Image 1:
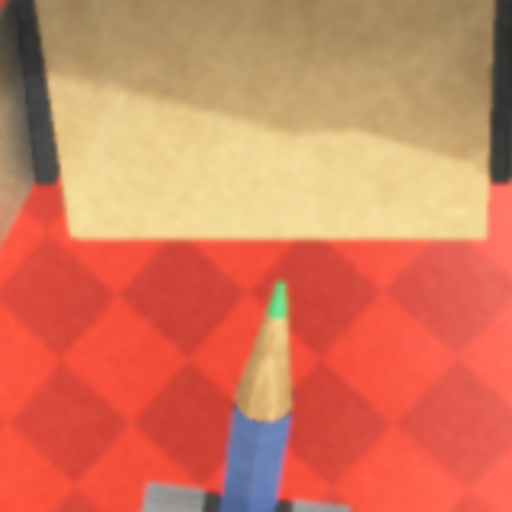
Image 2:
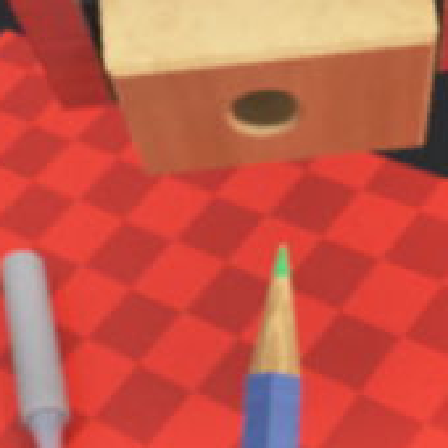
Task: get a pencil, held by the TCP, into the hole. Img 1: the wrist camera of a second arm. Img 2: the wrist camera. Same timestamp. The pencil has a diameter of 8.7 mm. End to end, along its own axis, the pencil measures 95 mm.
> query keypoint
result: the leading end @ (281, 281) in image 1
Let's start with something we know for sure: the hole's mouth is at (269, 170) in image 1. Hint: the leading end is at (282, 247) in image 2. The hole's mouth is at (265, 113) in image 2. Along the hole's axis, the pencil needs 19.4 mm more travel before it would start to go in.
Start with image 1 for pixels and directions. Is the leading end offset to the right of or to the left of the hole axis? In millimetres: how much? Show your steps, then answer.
Leading end at (281, 281), hole at (269, 170)
Gap along the axis ≈ 19.4 mm
Pushed straight in, it lands at (273, 154)
Its miss has a component of 5.6 px right
Scale that way ≈ 8.59 px/mm
Offset = 5.6 / 8.59 = 0.7 mm
=> right, 0.7 mm
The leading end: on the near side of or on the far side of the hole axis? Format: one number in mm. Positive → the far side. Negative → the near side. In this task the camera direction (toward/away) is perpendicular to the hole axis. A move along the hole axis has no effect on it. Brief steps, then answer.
Image 1: leading end at (281, 281), hole at (269, 170)
Image 2: leading end at (282, 247), hole at (265, 113)
Let g be the gap along the axis, d the offset away from image 1's camera, and s the offset to the right in image 1
s ≈ 0.7 mm
In image 1 it looks 13.8 mm out along the axis: 0.8 g - 0.59 d = 13.8
In image 2 it looks 18.0 mm out along the axis: 0.84 g + 0.53 d + 0.06 s = 18.0
Solving: g = 19.5 mm, d = 3.0 mm
=> 3.0
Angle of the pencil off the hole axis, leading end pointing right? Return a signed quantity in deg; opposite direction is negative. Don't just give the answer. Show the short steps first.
Leading end at (281, 281)
30 mm back along its center line: (255, 452)
If it were straight, that would be at (290, 454)
The difference has a component of 35.3 px left
At about 7.42 px/mm, that's 35.3 / 7.42 = 4.8 mm
Its rear end leans asin(4.8 / 30) = 9° that way, so its leading end points right
=> 9
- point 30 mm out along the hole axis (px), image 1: (280, 364)
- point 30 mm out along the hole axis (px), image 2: (287, 308)
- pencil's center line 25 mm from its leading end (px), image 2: (272, 415)
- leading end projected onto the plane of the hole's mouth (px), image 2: (269, 125)
